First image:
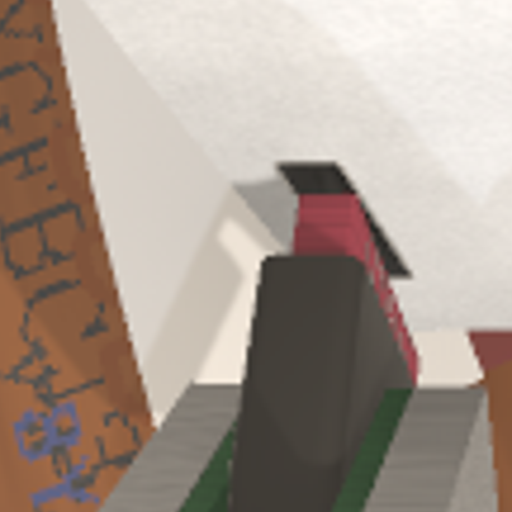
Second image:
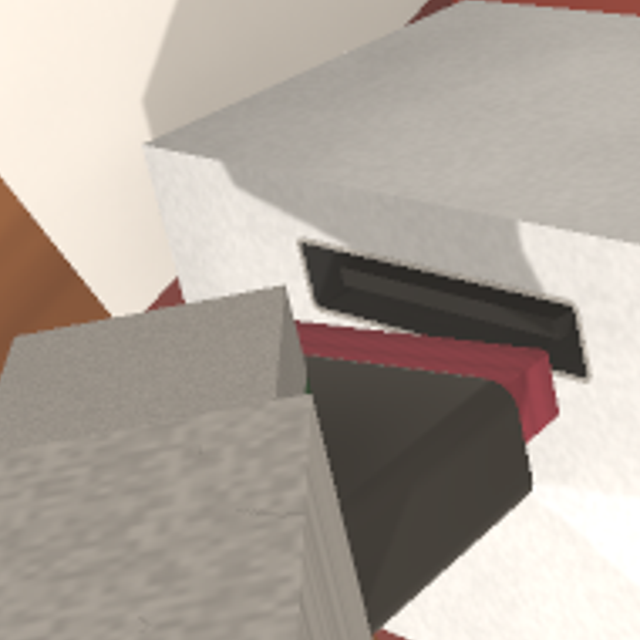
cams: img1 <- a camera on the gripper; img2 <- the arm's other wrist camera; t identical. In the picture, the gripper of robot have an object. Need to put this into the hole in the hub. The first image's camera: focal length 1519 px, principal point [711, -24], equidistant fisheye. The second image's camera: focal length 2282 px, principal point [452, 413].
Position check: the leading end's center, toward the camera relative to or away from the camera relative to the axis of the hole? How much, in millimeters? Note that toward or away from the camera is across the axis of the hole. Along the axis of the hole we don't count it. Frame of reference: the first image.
0.4 mm toward
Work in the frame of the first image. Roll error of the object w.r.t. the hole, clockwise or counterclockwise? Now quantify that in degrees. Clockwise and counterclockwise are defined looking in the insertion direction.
1° clockwise
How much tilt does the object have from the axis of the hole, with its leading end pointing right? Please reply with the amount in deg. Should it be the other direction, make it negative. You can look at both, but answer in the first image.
3
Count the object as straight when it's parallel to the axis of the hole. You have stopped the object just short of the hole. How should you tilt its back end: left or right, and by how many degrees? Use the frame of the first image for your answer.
Right, 3°
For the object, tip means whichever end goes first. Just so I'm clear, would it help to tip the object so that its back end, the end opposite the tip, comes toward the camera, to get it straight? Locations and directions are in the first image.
No
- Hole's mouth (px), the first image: [349, 226]
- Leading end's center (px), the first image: [364, 282]
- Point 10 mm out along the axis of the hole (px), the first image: [342, 333]
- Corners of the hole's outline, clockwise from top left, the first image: [275, 163], [336, 162], [411, 277], [360, 277]
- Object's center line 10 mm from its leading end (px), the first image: [352, 383]
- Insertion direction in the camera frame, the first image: [-0.02, -0.87, 0.50]
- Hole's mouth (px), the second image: [435, 306]
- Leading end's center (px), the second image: [383, 359]
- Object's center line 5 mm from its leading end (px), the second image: [338, 393]
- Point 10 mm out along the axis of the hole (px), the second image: [325, 366]
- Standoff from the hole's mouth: 5.3 mm
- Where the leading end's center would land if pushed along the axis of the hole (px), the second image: [440, 328]
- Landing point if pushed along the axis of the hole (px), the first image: [367, 226]
